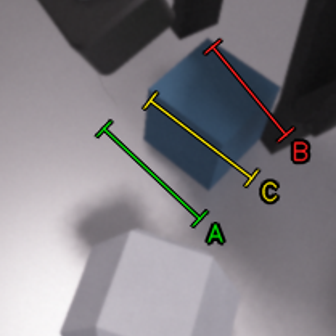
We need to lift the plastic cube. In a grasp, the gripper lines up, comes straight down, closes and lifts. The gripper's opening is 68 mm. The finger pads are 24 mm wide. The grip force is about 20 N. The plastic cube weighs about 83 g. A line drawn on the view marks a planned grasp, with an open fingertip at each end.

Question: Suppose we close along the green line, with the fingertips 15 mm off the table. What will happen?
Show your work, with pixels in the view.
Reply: Open fingertips: (104, 128) and (199, 218)
Way in: clear.
Between the pads: nothing. They close 6 mm to the side of it.
Answer: The fingers miss it, and close on air.
